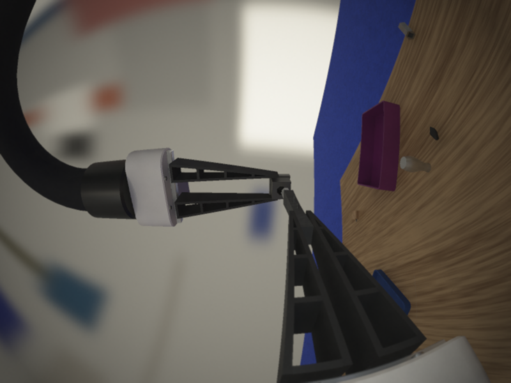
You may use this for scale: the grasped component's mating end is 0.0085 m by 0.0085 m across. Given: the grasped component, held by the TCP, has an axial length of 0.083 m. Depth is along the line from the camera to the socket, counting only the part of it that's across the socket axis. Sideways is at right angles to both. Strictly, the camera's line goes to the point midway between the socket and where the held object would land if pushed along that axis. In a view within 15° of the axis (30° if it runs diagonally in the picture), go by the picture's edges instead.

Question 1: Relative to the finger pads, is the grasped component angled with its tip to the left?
yes
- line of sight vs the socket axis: 23°
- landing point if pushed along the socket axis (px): (284, 187)
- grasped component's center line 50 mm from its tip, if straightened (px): (294, 215)
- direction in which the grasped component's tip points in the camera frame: [-0.03, -0.34, 0.94]

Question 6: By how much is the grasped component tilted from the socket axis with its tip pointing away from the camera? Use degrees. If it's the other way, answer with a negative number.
1

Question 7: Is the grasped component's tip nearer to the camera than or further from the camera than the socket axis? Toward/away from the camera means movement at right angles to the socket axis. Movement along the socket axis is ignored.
nearer

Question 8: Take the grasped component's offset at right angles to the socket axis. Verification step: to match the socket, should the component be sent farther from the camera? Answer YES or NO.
YES
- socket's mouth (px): (281, 190)
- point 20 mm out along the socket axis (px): (284, 198)
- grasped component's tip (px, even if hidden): (285, 191)
